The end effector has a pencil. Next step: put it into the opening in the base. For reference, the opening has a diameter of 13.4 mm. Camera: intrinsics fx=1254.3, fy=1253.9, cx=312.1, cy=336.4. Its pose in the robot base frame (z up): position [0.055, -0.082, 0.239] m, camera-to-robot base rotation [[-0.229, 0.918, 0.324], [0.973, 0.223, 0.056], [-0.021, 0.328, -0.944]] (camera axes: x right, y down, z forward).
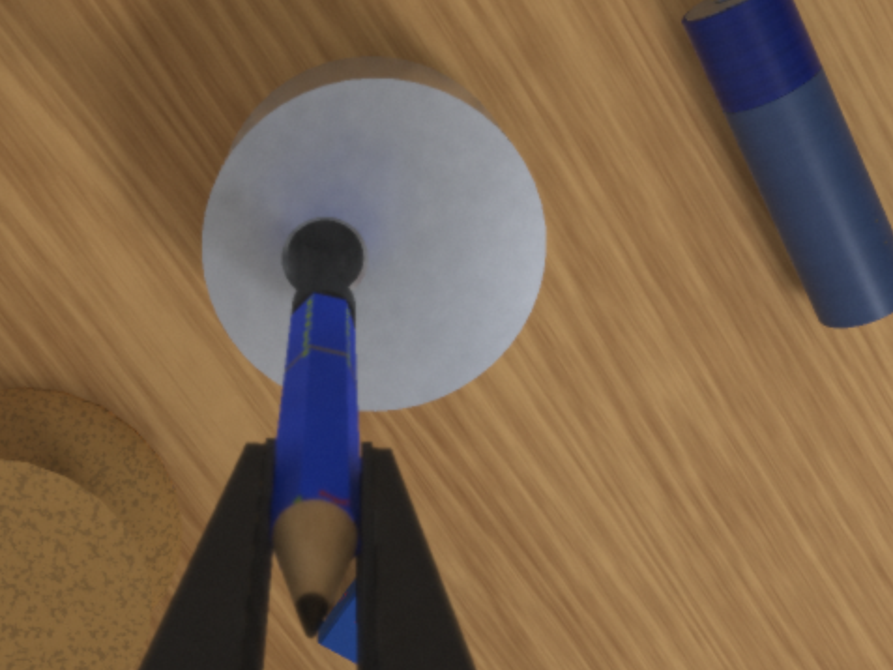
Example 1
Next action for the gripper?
Shift the pencil 5.9 mm toward the camera. Then guide it straight in.
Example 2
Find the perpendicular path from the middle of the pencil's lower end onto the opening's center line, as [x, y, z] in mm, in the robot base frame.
[-5.8, -1.3, 0.0]
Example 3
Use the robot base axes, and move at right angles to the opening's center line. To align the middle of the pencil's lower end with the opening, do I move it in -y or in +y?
-y
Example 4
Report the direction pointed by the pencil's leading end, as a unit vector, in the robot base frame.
[0.00, 0.00, -1.00]
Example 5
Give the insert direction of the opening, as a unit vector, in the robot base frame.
[0.00, 0.00, -1.00]
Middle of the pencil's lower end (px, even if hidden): x=323, y=304
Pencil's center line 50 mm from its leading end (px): x=319, y=420
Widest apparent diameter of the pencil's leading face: 51 px
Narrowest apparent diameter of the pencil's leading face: 48 px
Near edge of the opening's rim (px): x=326, y=221
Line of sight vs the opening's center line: 16°
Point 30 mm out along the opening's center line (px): x=322, y=313
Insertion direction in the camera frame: [0.02, -0.33, 0.94]
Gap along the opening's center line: 7.1 mm
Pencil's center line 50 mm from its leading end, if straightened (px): x=319, y=420
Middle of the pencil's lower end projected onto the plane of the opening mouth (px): x=324, y=292
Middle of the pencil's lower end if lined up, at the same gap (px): x=324, y=270
